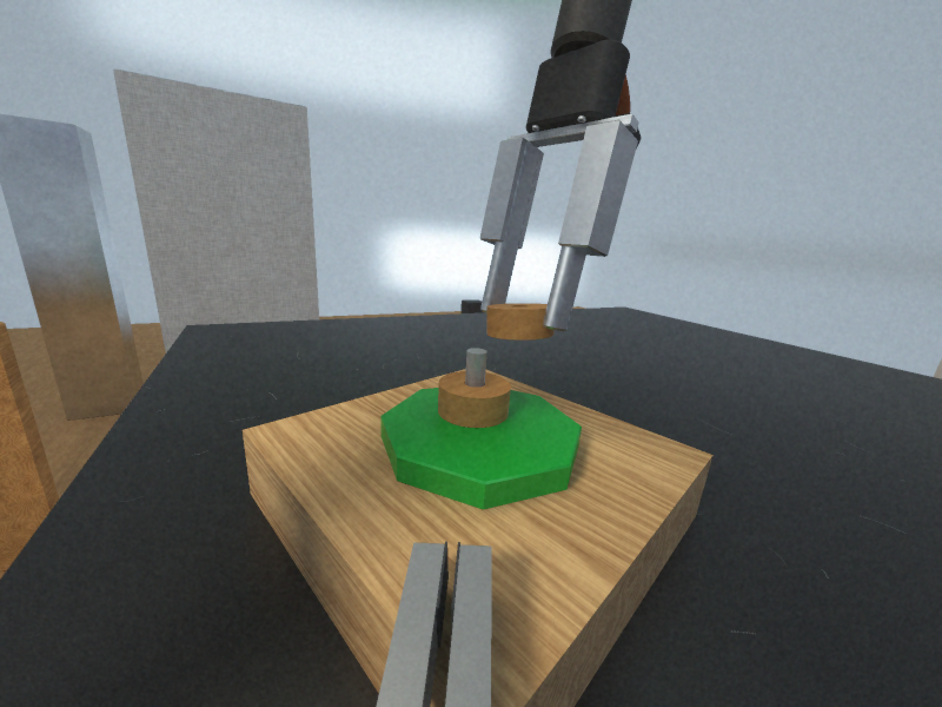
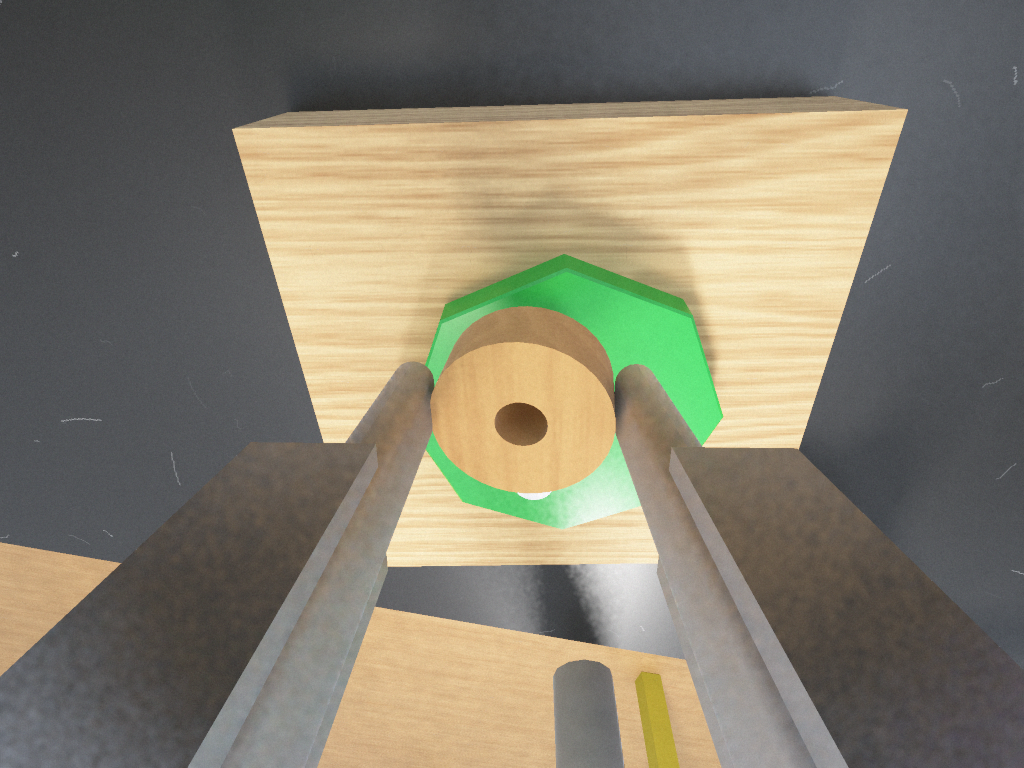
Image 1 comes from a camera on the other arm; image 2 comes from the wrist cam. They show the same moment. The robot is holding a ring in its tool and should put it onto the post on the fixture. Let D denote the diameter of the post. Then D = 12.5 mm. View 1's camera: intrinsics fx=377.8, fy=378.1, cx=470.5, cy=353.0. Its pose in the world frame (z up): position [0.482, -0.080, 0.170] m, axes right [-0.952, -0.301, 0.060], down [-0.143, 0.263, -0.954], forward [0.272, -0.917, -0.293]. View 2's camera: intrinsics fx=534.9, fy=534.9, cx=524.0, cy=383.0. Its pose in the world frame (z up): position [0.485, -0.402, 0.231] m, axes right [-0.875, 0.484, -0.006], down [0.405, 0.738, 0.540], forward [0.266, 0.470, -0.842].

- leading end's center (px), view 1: (520, 334)
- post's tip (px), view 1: (477, 351)
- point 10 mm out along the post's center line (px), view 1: (478, 335)
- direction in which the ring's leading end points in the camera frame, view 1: [0.02, 0.98, 0.22]
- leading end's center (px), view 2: (529, 382)
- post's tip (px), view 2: (533, 485)
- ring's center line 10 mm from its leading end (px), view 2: (525, 403)
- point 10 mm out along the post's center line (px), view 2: (534, 508)
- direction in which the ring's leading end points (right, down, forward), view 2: [0.12, -0.54, 0.84]
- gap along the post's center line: 4.7 mm
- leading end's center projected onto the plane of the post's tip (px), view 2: (529, 373)
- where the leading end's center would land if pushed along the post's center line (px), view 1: (519, 340)

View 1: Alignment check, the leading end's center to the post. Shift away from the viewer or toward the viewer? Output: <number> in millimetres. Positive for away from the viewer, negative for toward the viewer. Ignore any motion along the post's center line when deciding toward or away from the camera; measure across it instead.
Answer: -33.3

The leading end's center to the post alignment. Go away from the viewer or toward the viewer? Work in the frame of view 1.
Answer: toward

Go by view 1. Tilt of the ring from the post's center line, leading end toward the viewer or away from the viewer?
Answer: toward

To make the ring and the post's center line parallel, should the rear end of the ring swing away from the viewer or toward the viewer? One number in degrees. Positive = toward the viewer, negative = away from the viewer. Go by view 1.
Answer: 4

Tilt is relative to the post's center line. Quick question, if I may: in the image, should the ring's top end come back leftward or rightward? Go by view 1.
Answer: It should come back 5° rightward.

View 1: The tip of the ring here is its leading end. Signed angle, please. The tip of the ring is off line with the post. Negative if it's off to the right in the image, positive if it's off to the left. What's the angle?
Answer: -5°
